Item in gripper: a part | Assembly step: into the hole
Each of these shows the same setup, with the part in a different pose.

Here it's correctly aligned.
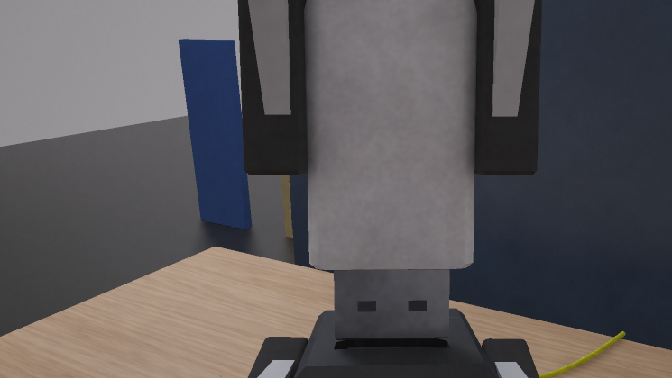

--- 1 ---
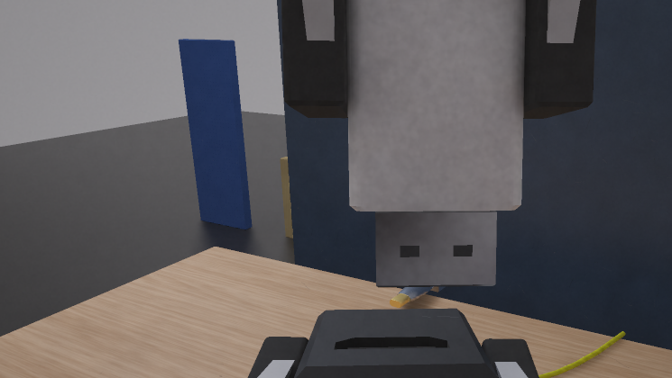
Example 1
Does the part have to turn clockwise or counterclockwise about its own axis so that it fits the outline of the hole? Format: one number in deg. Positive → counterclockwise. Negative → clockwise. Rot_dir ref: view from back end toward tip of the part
0
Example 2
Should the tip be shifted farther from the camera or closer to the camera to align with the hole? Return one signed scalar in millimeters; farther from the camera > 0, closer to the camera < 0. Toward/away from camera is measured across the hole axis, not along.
2.7
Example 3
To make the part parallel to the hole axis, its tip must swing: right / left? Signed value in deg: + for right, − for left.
0
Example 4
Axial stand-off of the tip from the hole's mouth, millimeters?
8.3 mm

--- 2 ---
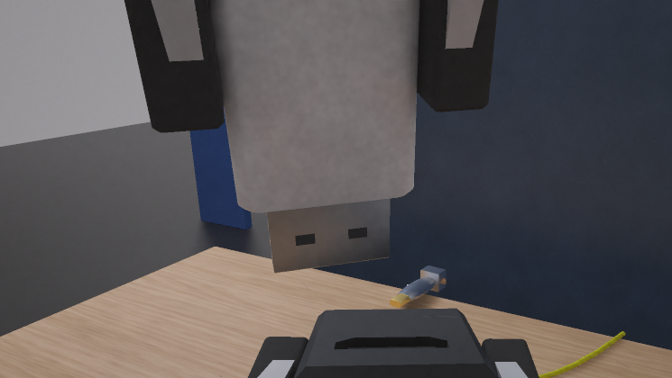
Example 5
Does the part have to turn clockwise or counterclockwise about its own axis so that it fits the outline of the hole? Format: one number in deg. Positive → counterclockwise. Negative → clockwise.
-14
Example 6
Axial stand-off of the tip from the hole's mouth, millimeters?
11.1 mm

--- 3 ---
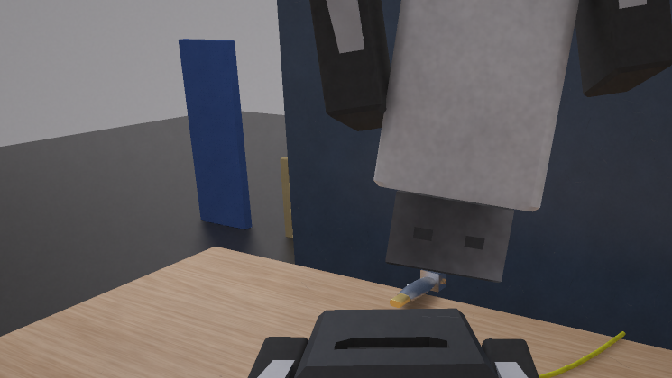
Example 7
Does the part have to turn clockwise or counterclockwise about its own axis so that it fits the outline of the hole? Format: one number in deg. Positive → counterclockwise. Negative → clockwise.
8
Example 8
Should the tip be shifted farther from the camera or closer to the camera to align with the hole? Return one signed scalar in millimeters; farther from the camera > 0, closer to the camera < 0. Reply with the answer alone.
1.1
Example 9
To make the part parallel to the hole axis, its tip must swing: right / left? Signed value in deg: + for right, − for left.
9
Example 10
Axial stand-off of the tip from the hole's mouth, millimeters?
9.5 mm

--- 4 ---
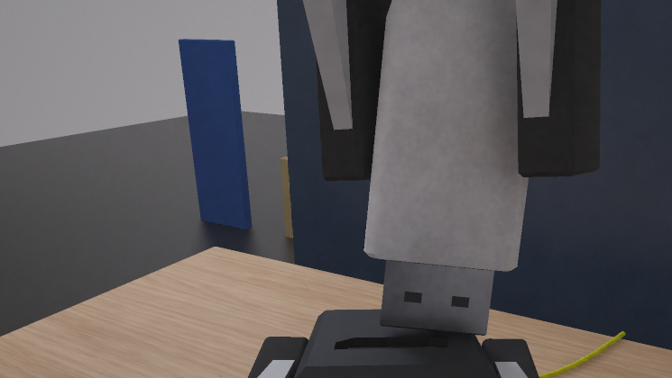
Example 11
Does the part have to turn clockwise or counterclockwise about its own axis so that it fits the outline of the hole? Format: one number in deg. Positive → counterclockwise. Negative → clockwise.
2
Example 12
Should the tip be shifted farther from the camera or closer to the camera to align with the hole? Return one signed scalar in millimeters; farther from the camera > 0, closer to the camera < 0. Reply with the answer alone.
-4.4
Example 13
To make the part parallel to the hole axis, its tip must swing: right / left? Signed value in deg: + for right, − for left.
6
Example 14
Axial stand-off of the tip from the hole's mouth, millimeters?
0.8 mm

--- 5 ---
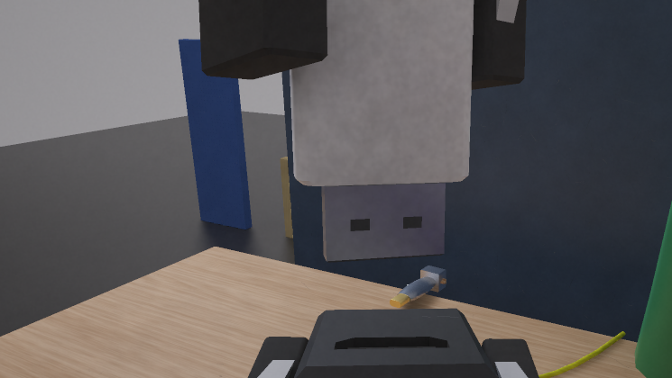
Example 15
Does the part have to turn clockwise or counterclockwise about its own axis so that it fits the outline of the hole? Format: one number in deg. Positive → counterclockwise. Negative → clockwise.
-12
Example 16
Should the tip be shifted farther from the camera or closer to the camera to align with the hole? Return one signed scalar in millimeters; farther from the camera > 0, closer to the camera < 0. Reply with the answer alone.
2.5
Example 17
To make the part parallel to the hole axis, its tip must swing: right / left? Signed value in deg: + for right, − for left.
0
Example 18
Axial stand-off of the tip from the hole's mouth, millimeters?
11.7 mm

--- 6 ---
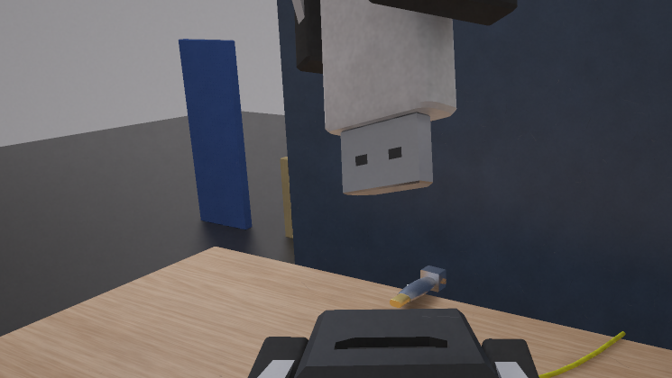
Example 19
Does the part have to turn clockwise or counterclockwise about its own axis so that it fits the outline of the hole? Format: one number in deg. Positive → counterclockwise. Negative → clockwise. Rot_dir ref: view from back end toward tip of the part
43
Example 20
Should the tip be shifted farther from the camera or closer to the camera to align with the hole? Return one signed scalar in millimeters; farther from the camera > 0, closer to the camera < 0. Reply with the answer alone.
-7.6
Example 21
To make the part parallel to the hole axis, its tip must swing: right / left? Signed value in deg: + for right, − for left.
-2
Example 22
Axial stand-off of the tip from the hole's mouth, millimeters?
19.0 mm

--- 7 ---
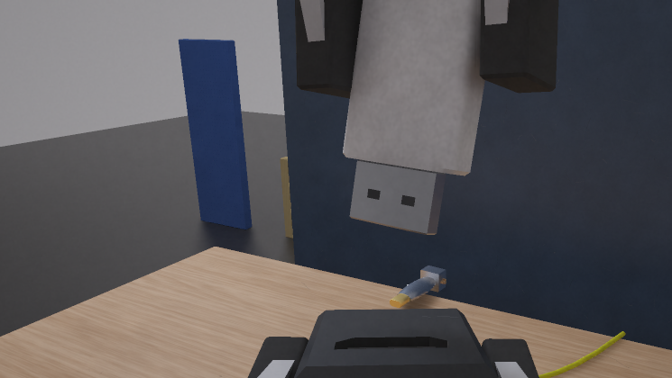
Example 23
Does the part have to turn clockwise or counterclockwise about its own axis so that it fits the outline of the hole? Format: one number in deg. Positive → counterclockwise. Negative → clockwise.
36
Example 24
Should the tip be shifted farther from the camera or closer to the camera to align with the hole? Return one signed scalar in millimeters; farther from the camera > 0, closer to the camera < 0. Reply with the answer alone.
-15.6
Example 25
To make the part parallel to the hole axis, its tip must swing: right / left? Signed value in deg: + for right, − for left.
8
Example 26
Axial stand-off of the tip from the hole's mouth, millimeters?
13.2 mm
